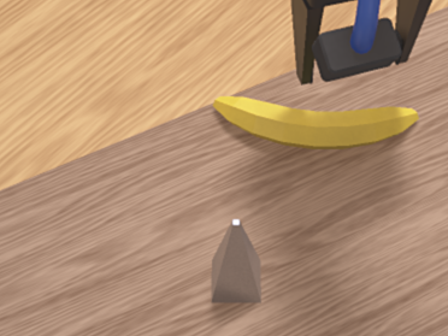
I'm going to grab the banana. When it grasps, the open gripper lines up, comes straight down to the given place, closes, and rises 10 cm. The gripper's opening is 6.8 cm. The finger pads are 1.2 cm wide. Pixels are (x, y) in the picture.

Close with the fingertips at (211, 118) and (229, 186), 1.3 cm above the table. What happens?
The fingers miss it, and close on air.
